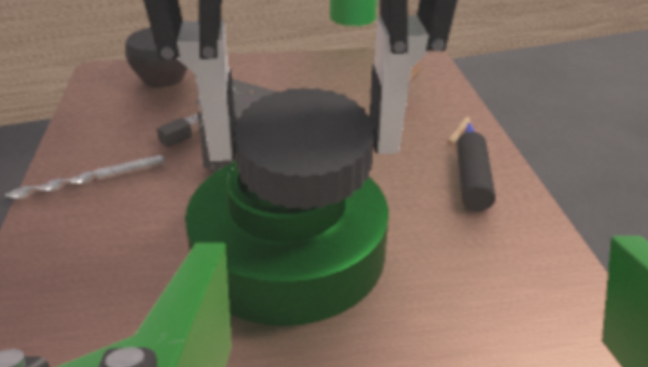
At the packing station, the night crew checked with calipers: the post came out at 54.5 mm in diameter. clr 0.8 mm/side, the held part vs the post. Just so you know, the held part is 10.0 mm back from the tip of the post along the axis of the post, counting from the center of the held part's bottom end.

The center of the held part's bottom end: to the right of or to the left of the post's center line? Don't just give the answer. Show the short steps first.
Lower end at [305, 159], post at [286, 177]
Gap along the axis ≈ 10.0 mm
Pushed straight on, it lands at [305, 177]
Its miss has a component of 18.3 px to the right
Scale that way ≈ 2.21 px/mm
Offset = 18.3 / 2.21 = 8.3 mm
Answer: Right
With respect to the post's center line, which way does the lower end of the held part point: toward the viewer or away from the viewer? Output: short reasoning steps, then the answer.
Lower end at [305, 159]
10 mm back along its center line: [304, 142]
If it were straight, that would be at [304, 140]
The difference has a component of 1.6 px toward the viewer
At about 1.25 px/mm, that's 1.6 / 1.25 = 1.3 mm
Its top leans asin(1.3 / 10) = 7° that way, so its lower end points away from the viewer
Answer: Away
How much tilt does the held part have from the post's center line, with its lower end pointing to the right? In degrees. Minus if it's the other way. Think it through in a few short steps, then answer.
Lower end at [305, 159]
10 mm back along its center line: [304, 142]
If it were straight, that would be at [304, 140]
The difference has a component of 0.3 px to the left
At about 2.3 px/mm, that's 0.3 / 2.3 = 0.1 mm
Its top leans asin(0.1 / 10) = 1° that way, so its lower end points to the right
Answer: +1
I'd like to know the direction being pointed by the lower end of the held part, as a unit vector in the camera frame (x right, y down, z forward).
[-0.01, 0.77, 0.64]
